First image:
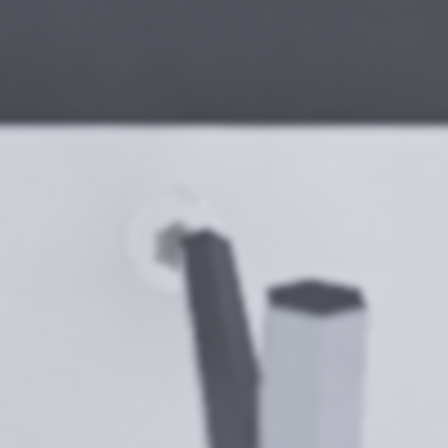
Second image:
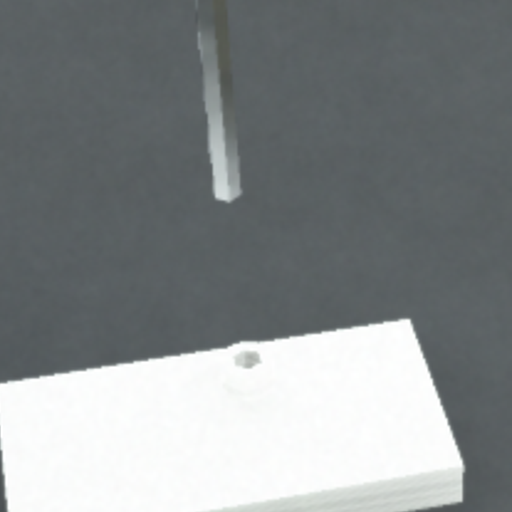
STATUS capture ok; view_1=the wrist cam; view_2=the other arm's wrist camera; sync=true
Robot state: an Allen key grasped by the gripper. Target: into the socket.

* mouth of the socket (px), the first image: (178, 246)
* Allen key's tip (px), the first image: (204, 252)
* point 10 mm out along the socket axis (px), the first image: (185, 258)
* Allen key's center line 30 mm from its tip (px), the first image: (231, 401)
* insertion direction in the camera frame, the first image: [0.00, -0.06, 1.00]
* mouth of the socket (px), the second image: (247, 359)
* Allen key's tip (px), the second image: (226, 191)
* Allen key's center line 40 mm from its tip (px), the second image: (212, 27)
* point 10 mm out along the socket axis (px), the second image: (243, 319)
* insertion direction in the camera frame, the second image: [-0.02, 0.73, 0.69]
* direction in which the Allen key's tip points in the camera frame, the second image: [-0.06, 0.55, 0.84]
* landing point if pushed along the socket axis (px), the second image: (242, 346)
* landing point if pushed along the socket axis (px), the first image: (176, 209)
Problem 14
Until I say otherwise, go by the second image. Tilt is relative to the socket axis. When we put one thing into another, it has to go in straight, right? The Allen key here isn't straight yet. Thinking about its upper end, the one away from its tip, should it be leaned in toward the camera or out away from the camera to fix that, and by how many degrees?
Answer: Out away from the camera, 14 degrees.
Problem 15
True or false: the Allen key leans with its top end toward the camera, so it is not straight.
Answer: True
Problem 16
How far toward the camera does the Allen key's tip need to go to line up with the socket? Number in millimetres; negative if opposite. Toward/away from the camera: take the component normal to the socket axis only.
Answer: +3.9
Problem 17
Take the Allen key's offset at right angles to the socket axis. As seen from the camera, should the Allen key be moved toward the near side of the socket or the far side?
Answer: near
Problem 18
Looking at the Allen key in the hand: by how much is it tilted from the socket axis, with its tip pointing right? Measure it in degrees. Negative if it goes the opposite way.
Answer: -1
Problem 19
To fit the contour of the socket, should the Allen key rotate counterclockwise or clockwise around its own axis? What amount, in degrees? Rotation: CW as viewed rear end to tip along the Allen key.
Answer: 0°
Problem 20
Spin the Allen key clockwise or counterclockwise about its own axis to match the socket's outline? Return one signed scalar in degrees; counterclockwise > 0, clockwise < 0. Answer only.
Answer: 0
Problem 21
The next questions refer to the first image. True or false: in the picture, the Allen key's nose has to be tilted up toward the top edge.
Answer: False
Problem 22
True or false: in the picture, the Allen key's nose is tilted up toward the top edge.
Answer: True
